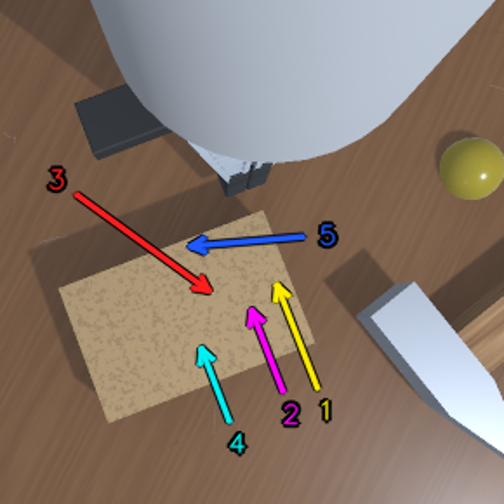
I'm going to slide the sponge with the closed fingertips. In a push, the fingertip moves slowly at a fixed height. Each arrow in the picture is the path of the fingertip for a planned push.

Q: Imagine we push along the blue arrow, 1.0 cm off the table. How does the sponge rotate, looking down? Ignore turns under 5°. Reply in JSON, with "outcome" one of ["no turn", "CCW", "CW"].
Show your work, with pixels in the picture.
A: The push goes from (302, 236) to (190, 246).
In the picture, it goes mostly left.
The center of mass is at (188, 315).
The push's line passes above the center of mass.
Pushing left, above the center of mass, turns it counterclockwise.
Answer: {"outcome": "CCW"}
